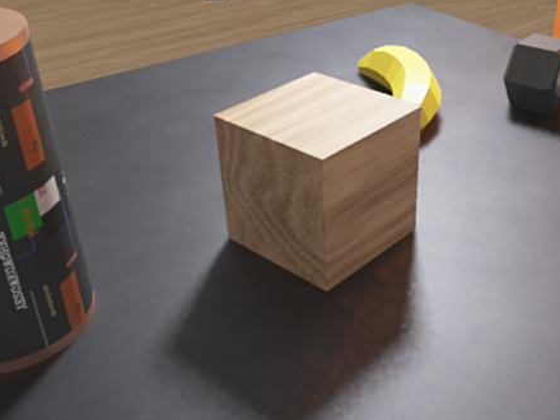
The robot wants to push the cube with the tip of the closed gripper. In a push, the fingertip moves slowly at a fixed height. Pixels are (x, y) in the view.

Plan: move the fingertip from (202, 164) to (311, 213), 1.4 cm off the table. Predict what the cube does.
It slides, and turns counterclockwise by about 25° (seen from above).
